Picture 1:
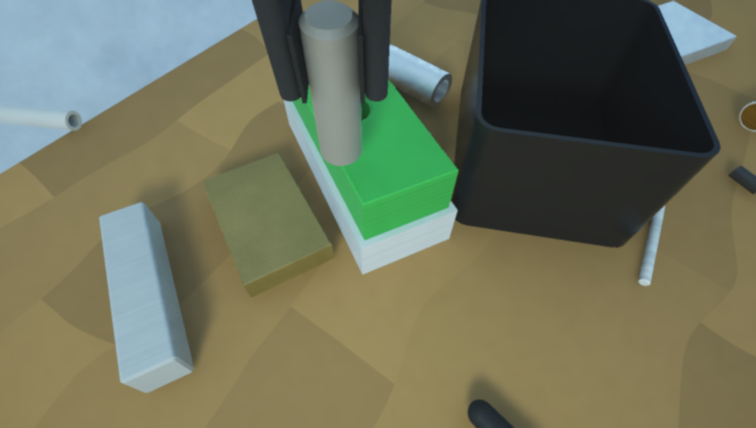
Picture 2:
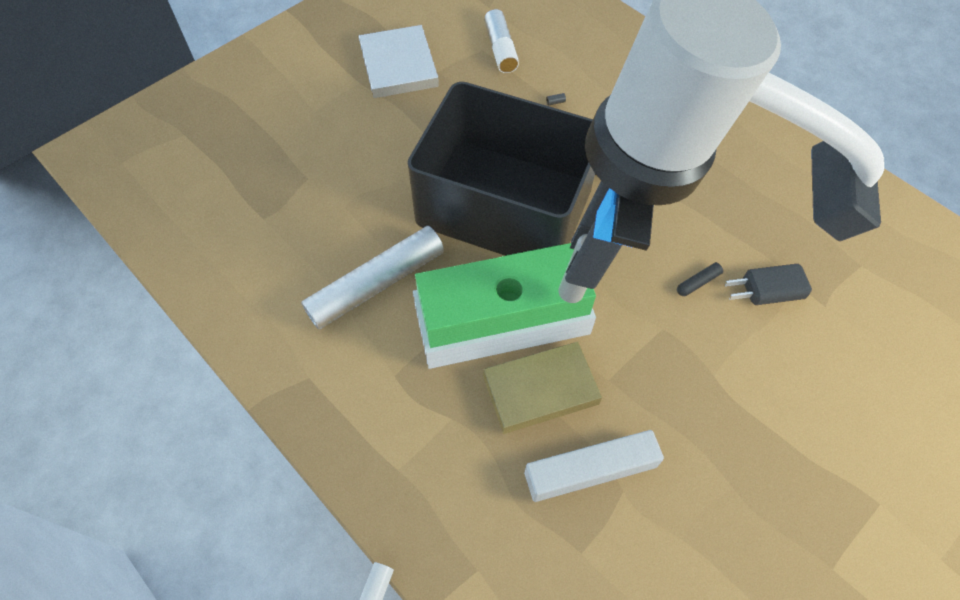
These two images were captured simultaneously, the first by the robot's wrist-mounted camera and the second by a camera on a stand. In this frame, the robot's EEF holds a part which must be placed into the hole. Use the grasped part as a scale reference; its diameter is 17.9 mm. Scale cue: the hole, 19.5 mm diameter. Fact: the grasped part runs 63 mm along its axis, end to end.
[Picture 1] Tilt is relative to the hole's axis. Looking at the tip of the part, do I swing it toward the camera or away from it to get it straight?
Toward
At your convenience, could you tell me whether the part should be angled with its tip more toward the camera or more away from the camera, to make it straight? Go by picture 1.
Toward
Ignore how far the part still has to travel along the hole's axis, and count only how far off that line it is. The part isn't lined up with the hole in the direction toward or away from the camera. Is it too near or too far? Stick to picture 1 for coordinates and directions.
Too near
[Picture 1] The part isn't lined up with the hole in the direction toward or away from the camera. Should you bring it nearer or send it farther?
Farther
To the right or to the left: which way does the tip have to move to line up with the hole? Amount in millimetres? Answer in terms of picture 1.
Right, 6.4 mm
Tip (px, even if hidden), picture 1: (341,151)
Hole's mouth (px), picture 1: (351,107)
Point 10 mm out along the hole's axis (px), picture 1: (351,92)
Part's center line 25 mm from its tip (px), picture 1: (337,110)
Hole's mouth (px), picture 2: (509,288)
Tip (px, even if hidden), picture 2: (570,293)
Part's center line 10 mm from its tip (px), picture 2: (573,286)
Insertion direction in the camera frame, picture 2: [-0.01, 0.49, 0.87]
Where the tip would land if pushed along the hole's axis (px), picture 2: (568,301)
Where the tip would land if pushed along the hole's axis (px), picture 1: (343,170)
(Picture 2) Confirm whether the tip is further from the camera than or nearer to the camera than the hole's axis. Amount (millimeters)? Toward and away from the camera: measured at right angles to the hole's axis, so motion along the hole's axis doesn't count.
Nearer, 3.3 mm
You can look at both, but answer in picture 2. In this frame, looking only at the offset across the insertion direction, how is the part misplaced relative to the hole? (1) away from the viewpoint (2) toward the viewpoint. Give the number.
2
